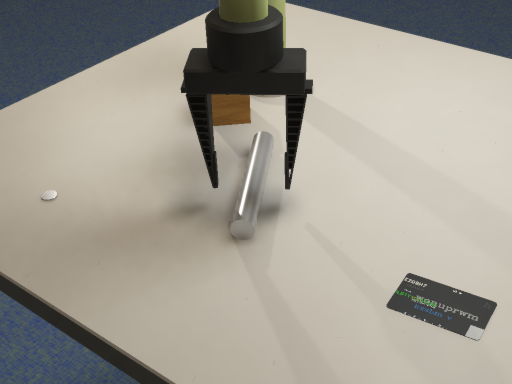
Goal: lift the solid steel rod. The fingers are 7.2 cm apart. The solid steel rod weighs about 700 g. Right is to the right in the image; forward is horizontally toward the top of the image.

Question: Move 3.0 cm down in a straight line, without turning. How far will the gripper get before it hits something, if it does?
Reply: About 2.3 cm
